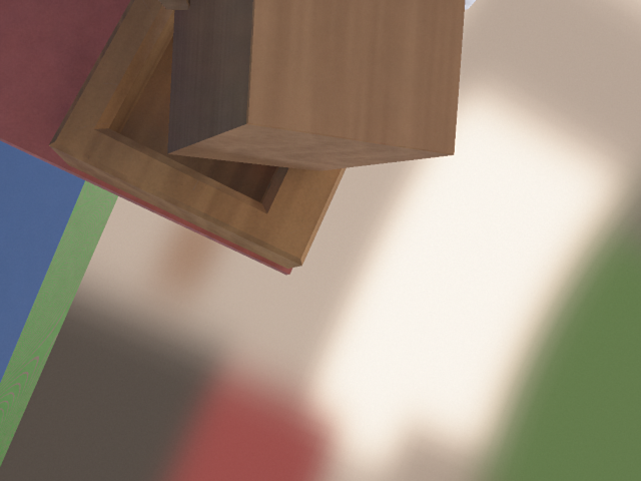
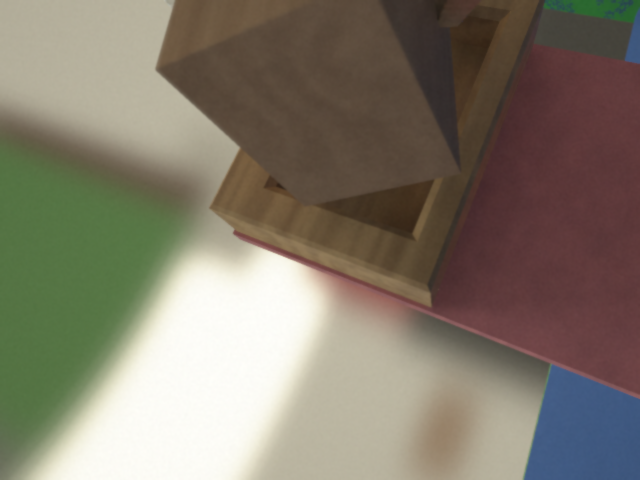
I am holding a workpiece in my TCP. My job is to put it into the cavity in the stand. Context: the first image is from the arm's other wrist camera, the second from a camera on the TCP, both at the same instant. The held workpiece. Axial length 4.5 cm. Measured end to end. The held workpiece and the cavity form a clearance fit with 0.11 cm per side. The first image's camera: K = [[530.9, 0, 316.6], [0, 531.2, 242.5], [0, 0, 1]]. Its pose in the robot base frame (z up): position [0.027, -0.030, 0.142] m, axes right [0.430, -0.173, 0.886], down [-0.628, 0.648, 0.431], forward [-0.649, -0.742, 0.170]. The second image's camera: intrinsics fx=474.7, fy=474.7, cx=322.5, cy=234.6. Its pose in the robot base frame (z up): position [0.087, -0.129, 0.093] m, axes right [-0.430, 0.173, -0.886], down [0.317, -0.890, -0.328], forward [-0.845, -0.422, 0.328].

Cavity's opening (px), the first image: (246, 48)
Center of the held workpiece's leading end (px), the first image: (256, 25)
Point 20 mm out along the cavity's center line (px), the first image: (256, 3)
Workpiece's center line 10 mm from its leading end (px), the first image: (274, 10)
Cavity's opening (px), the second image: (387, 99)
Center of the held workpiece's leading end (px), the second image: (378, 84)
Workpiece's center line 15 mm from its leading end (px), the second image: (351, 37)
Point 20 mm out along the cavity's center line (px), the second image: (377, 45)
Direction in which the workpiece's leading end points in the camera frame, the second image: [0.47, 0.41, 0.78]
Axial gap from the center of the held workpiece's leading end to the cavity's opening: 8.5 mm
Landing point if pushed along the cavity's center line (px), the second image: (382, 104)
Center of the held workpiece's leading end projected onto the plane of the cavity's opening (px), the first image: (251, 43)
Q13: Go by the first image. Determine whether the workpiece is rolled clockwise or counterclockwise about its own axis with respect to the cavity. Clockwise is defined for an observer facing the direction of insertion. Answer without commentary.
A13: Counterclockwise
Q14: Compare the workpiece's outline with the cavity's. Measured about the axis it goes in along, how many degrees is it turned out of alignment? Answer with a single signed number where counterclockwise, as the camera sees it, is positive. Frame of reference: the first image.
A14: +23.7 degrees
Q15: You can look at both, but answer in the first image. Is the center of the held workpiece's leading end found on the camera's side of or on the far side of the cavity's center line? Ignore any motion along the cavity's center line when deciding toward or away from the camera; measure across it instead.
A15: Far side
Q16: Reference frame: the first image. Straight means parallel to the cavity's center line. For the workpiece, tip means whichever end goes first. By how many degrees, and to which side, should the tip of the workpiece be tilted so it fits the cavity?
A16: 16.4° to the right
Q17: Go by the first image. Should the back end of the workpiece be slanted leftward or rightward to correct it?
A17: It should be slanted leftward.
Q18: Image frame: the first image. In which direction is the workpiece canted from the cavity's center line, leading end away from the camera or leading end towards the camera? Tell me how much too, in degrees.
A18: 4.9° away
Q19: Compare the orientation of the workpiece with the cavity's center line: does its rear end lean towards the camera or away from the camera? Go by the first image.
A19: Towards
